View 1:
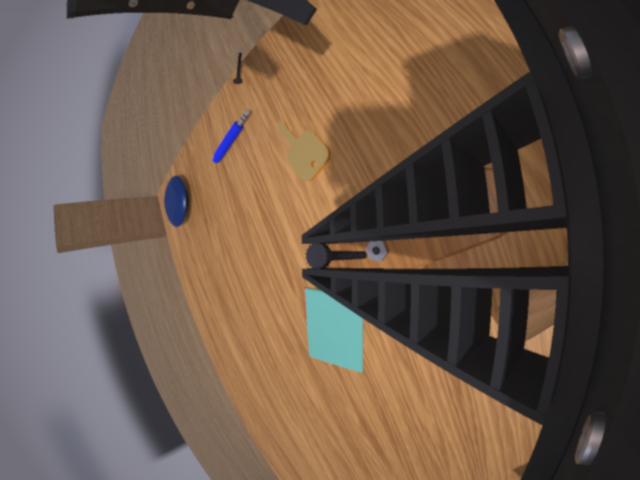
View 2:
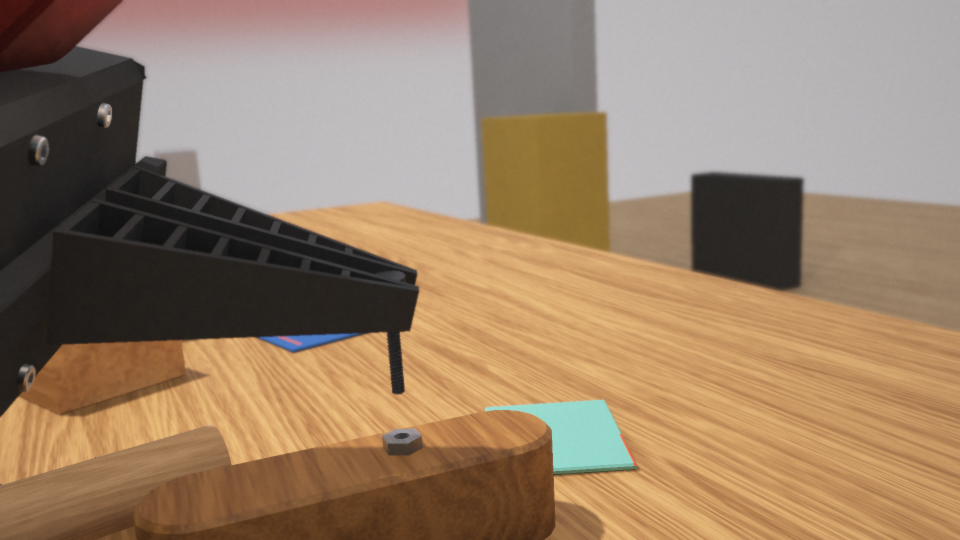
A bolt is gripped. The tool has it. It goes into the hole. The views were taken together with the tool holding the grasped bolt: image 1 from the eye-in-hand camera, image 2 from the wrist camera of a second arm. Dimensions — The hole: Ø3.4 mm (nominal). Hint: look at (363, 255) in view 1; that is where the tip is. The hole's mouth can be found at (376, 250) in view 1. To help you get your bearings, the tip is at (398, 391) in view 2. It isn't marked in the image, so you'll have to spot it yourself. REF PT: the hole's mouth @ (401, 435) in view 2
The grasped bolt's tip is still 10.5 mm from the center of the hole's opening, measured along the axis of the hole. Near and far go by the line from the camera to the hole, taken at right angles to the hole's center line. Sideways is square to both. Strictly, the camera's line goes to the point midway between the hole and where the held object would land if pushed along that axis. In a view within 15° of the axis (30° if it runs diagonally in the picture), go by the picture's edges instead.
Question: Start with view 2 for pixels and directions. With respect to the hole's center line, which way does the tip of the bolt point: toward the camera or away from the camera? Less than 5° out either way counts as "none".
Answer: away
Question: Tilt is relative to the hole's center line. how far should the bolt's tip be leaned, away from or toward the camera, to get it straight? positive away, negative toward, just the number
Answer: -9.5°
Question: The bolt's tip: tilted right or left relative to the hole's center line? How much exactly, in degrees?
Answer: right, 0.4°
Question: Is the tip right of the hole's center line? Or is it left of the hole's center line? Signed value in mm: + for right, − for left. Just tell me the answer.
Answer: 0.0
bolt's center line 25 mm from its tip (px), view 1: (321, 255)
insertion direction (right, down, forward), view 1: [0.59, -0.13, 0.80]
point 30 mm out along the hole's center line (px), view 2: (391, 305)
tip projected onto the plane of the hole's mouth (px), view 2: (402, 436)
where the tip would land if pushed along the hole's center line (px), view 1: (376, 250)
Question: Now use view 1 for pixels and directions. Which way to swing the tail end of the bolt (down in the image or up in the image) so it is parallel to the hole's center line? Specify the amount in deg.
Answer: down, 9.0°
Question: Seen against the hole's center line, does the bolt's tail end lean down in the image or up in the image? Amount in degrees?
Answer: up, 9.0°
